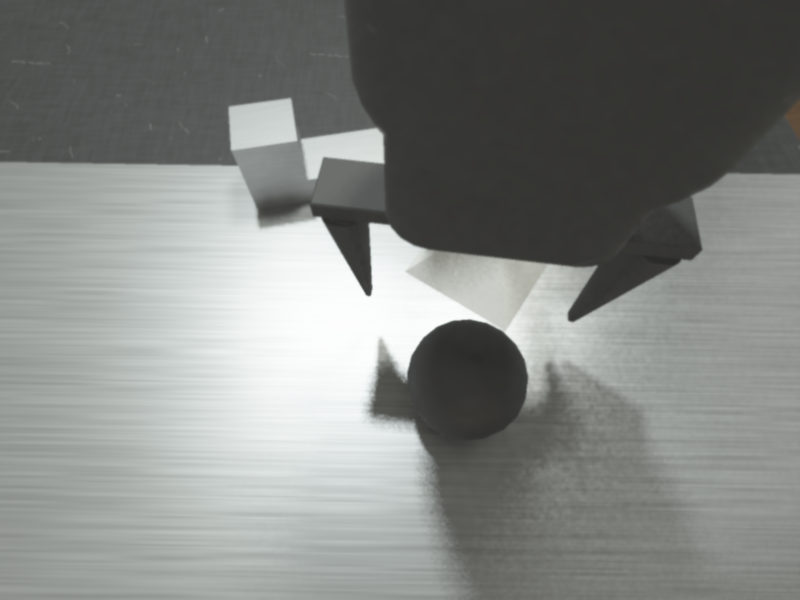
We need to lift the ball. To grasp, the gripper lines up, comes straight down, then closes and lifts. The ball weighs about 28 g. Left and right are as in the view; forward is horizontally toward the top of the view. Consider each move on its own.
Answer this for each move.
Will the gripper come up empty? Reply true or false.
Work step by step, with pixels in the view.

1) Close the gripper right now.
Open fingertips: [372, 292] and [567, 316]
Their height above the table: 27 mm
Way in: clear.
Between the pads: nothing. They close 5 mm to the side of it.
Answer: true

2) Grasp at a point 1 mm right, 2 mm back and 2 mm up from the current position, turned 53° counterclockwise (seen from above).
Open fingertips: [401, 373] and [532, 247]
Their height above the table: 29 mm
Way in: clear.
The fingers overlap it by 10 mm from their tips.
They only catch its edge, so the first finger pushes it aside.
Answer: true
